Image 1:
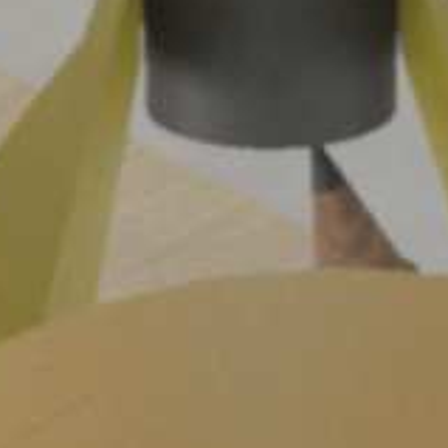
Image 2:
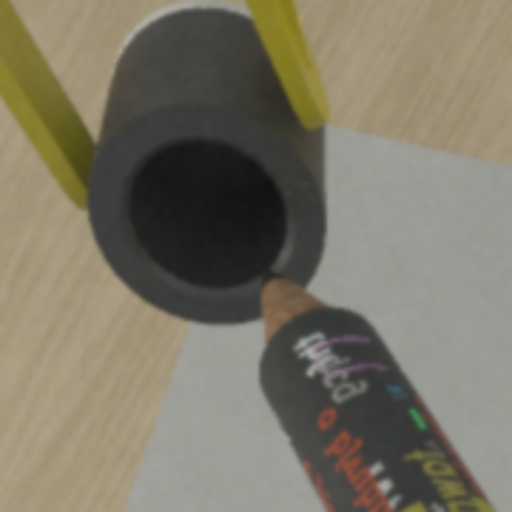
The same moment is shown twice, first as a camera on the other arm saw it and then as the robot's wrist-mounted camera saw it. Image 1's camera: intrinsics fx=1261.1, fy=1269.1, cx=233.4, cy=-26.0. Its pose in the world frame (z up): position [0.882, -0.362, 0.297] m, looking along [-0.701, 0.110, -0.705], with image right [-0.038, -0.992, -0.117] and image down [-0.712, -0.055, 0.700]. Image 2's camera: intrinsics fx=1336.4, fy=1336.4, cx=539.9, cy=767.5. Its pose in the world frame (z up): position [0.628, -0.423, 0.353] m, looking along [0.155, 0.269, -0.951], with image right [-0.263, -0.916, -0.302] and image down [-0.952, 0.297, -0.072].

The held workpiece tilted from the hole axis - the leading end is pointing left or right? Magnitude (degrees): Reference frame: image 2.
18 degrees left

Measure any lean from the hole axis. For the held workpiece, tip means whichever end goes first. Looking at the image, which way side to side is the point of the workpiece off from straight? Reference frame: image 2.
Left

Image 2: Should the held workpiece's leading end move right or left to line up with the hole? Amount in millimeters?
8.7 mm left

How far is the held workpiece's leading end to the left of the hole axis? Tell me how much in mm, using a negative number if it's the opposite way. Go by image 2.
-8.7

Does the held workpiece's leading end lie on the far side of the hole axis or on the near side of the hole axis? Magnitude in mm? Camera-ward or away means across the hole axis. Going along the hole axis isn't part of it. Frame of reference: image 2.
1.8 mm to the far side
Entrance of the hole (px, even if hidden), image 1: (270, 103)
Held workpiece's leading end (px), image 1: (316, 146)
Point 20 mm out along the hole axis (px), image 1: (271, 239)
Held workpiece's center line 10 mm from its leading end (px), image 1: (336, 204)
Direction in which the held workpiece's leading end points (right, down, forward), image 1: [-0.31, -0.90, -0.32]
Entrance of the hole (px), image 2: (209, 222)
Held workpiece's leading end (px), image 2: (266, 273)
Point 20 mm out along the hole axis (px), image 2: (201, 295)
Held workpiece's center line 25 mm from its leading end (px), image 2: (321, 365)
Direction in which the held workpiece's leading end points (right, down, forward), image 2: [-0.42, -0.71, 0.57]
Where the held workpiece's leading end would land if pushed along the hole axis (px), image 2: (268, 243)
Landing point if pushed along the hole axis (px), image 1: (316, 88)
